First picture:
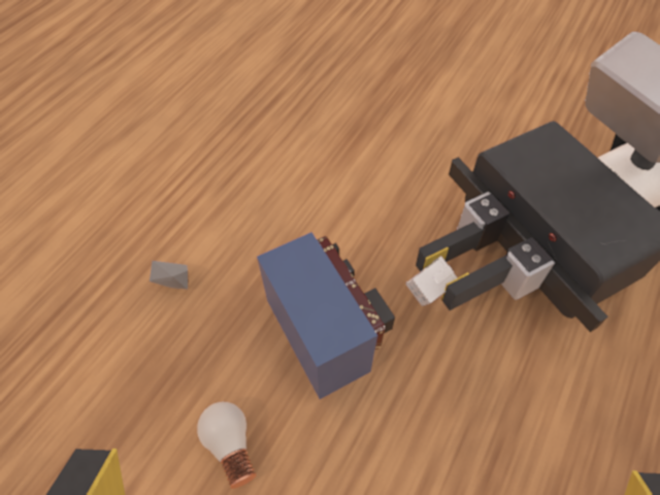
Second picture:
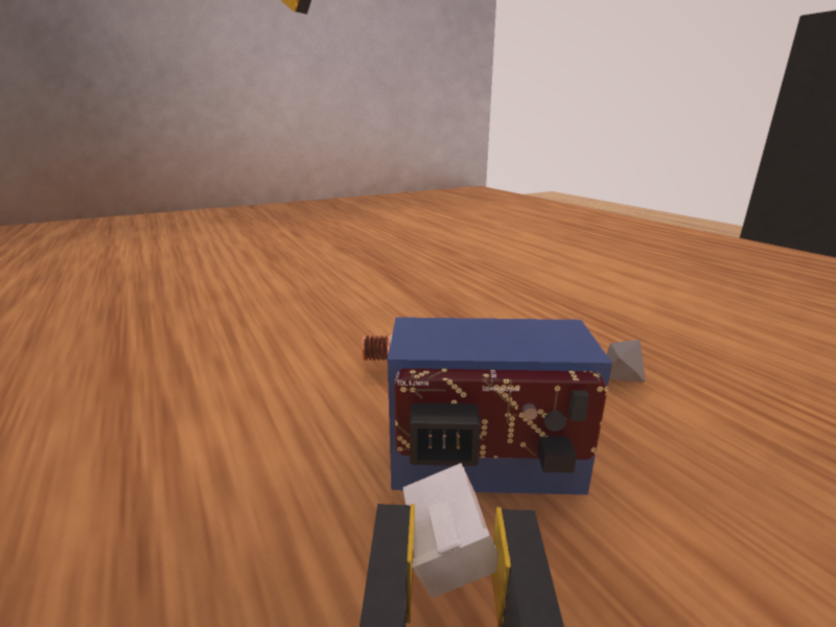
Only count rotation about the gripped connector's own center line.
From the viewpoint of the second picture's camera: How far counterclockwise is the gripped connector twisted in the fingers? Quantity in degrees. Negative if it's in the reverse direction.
23
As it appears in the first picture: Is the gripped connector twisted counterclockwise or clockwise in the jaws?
clockwise
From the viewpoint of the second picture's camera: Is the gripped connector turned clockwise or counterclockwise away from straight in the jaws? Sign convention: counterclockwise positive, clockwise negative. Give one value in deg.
23
